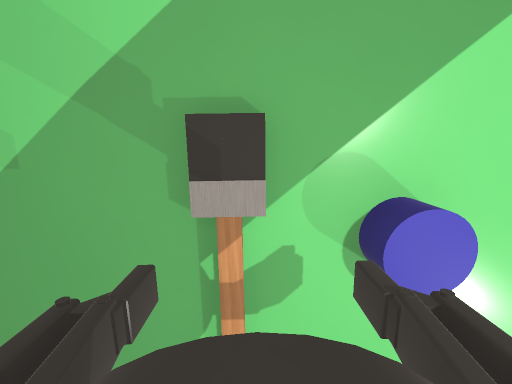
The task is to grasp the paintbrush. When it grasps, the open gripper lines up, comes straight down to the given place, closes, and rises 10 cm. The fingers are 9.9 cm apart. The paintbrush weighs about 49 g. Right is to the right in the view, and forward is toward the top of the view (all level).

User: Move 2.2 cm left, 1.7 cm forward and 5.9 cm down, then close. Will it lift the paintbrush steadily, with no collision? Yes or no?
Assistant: Yes

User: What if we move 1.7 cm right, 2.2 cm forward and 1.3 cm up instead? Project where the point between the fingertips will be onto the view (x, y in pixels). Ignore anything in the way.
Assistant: (294, 250)

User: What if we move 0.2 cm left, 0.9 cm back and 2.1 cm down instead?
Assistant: (252, 276)

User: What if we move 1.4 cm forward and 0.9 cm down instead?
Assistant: (255, 247)

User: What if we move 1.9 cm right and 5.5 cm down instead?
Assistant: (280, 239)

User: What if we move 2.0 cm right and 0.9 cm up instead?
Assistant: (297, 291)

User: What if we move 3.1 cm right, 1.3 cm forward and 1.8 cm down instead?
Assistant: (309, 241)
